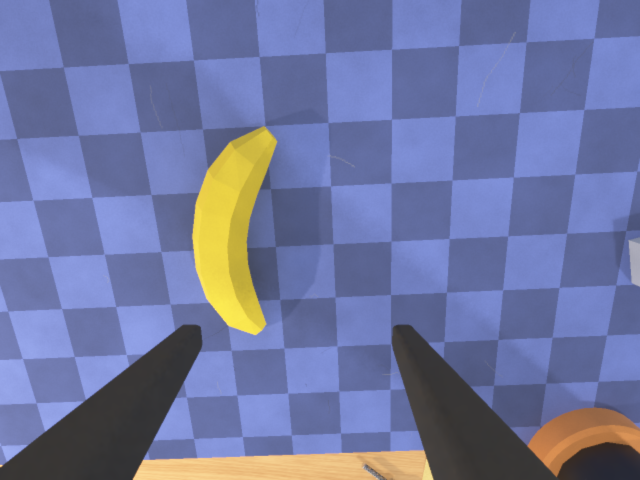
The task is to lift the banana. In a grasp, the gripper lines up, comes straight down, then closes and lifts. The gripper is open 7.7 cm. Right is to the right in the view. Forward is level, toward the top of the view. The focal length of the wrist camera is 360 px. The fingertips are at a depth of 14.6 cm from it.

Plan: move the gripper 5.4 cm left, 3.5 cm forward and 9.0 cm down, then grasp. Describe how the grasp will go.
It's held firmly, and lifts cleanly.

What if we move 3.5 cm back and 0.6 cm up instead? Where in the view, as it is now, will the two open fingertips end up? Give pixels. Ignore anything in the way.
[204, 419] and [390, 419]

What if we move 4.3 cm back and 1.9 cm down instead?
[222, 393] and [380, 393]

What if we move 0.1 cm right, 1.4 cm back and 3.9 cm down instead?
[231, 319] and [379, 319]

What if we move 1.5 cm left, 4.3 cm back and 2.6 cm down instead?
[195, 383] and [347, 384]

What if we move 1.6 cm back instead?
[205, 370] and [390, 370]

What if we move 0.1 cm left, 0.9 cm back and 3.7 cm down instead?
[225, 313] and [376, 313]

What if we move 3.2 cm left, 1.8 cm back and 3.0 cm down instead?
[160, 336] and [315, 336]
